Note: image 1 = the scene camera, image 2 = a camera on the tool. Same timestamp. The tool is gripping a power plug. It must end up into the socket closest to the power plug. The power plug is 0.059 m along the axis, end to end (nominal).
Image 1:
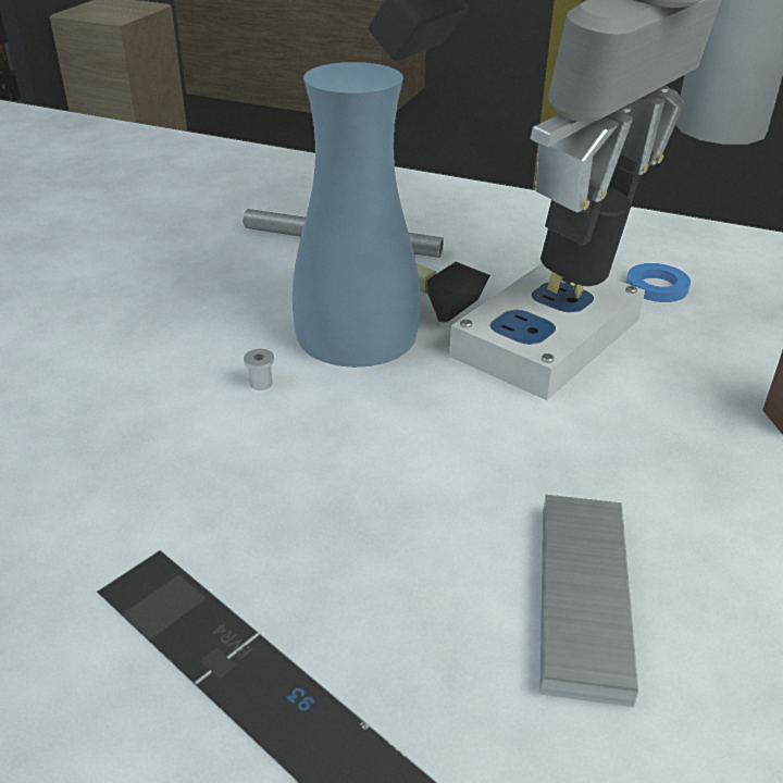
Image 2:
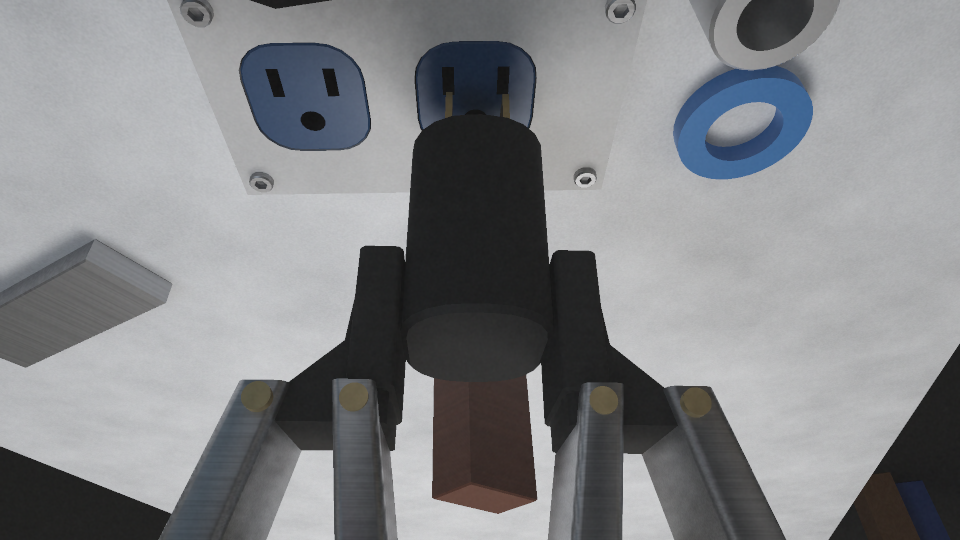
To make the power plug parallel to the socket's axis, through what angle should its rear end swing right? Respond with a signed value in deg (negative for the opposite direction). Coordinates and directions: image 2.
2
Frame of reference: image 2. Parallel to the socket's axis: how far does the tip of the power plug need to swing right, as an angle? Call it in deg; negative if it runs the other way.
-2
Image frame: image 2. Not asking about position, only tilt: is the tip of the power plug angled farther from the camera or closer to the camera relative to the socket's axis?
closer
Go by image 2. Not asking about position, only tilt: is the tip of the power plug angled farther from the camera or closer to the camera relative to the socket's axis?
closer
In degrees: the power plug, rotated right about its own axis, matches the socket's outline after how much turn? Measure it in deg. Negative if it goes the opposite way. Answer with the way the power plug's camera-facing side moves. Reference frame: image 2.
-2
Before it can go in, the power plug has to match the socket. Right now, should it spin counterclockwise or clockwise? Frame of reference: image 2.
counterclockwise
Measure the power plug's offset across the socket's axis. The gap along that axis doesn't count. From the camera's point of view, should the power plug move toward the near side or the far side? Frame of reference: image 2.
Toward the near side.
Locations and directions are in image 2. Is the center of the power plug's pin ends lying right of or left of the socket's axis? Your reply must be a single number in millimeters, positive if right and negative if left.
-0.1
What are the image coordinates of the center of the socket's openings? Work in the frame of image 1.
(562, 296)
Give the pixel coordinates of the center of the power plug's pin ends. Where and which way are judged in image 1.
(567, 291)
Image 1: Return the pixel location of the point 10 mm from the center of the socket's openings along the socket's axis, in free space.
(564, 280)
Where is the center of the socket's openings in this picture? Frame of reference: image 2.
(475, 99)
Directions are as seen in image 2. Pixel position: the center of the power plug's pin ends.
(475, 117)
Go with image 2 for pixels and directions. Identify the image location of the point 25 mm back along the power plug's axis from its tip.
(475, 203)
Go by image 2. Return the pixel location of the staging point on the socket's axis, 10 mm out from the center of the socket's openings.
(476, 126)
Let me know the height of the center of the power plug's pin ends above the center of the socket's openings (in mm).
4.2
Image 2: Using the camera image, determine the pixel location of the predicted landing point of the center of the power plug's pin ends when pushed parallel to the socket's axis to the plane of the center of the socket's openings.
(475, 106)
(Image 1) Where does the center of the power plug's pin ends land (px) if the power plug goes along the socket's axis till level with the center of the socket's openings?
(566, 297)
